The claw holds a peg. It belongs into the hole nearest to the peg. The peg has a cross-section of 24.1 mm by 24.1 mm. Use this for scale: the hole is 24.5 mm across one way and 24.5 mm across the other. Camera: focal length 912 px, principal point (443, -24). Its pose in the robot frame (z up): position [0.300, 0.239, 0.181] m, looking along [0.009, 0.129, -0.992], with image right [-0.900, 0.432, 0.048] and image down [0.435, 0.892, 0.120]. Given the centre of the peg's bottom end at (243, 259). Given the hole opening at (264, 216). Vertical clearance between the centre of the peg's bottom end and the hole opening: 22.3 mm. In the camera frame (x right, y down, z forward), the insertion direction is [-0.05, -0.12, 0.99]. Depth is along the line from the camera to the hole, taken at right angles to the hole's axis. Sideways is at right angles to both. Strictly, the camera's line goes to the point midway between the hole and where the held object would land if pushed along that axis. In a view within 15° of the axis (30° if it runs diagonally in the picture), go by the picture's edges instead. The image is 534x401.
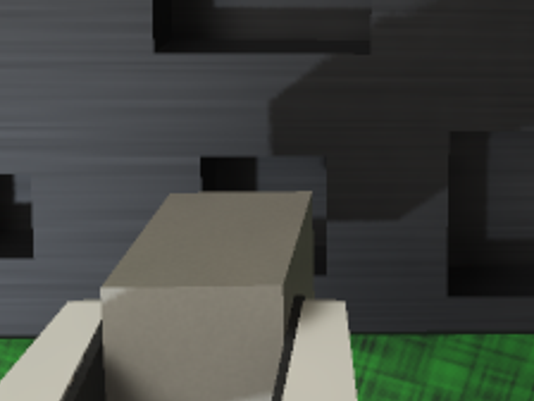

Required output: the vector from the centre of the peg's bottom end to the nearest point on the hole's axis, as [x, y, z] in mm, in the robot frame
[0.2, 1.1, 0.0]
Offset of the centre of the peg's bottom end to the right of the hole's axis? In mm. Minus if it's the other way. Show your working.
Leading end at (243, 259), hole at (264, 216)
Gap along the axis ≈ 22.3 mm
Pushed straight in, it lands at (262, 211)
Its miss has a component of 3.5 px left
Scale that way ≈ 5.09 px/mm
Offset = 3.5 / 5.09 = 0.7 mm
=> -0.7
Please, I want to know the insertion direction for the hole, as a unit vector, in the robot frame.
[0.00, 0.00, -1.00]
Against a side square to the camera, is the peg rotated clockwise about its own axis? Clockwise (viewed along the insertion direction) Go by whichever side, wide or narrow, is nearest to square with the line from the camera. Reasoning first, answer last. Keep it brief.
Across its leading end, its midline runs from (173, 260) to (313, 258)
Square to the camera, that would run from (177, 233) to (308, 285)
So it's rolled about 24° counterclockwise
=> no
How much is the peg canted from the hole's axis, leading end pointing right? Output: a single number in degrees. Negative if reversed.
1
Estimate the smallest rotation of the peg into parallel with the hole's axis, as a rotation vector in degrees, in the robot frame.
[0, -1, 0]
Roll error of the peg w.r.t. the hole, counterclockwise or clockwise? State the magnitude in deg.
counterclockwise, 1 degree
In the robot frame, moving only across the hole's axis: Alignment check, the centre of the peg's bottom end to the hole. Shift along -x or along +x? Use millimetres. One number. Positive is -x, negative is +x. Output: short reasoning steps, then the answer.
Move right ≈ 0.7 mm, along [-0.68, 0.74, 0.00]
Move to the far side ≈ 0.9 mm, along [0.74, 0.68, 0.00]
x: 0.7 × -0.68 + 0.9 × 0.74 = 0.2 mm
=> -0.2
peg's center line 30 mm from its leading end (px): (203, 351)
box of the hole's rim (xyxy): [200, 155, 326, 276]
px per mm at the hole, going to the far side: 4.9
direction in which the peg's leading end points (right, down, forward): [-0.03, -0.12, 0.99]
